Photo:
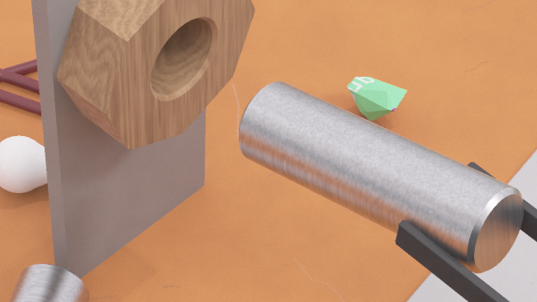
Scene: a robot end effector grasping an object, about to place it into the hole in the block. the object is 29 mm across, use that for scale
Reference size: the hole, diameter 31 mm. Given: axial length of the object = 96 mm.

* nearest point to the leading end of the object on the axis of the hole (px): (265, 115)
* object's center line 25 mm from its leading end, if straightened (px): (318, 157)
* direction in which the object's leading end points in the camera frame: [-0.71, -0.38, 0.59]
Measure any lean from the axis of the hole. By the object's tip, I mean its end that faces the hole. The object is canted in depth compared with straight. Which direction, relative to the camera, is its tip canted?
Away from the camera
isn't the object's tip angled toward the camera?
no
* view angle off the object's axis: 56°
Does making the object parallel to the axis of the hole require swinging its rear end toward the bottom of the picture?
yes
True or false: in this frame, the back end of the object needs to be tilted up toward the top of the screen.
False
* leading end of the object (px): (263, 119)
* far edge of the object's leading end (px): (281, 130)
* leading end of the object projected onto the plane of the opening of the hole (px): (182, 63)
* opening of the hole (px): (184, 59)
